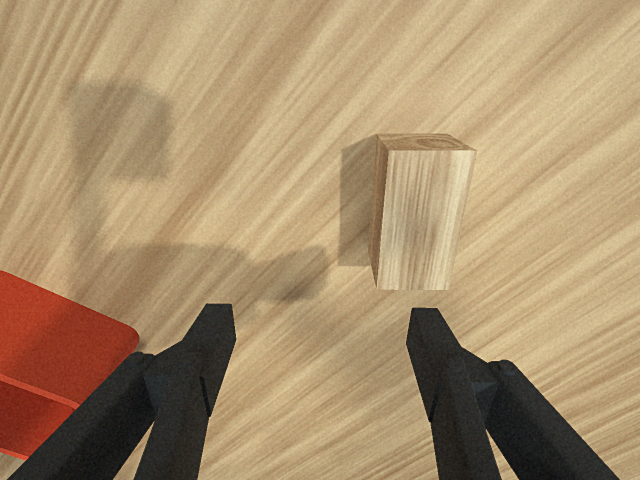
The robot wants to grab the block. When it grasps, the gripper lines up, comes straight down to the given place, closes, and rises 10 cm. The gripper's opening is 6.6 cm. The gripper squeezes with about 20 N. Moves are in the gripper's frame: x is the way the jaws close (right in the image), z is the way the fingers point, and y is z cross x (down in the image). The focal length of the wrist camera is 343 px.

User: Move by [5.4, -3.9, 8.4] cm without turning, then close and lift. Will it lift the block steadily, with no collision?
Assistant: Yes
